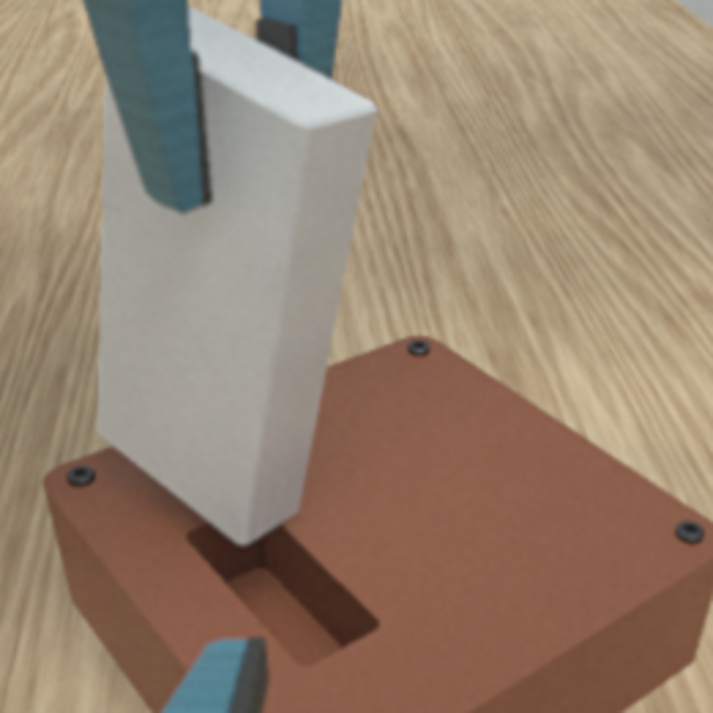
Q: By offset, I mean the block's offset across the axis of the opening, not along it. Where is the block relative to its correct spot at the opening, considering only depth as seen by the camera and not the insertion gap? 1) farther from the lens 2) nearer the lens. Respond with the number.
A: 1

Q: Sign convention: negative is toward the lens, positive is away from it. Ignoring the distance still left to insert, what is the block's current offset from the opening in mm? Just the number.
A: 18.9

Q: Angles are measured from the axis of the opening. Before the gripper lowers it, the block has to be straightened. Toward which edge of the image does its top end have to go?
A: Left

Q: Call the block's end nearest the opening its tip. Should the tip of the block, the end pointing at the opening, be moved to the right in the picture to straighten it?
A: Yes

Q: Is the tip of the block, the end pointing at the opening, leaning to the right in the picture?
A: No

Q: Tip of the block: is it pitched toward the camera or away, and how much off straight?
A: Away, 4.8°

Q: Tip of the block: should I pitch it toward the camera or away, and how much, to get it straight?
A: Toward, 4.8°

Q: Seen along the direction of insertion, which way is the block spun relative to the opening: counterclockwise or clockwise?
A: It's spun counterclockwise.

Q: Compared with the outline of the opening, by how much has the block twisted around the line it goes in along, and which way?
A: Anticlockwise, 13.9°.

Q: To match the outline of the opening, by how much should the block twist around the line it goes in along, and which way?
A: Clockwise, 13.9°.

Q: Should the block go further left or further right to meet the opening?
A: right
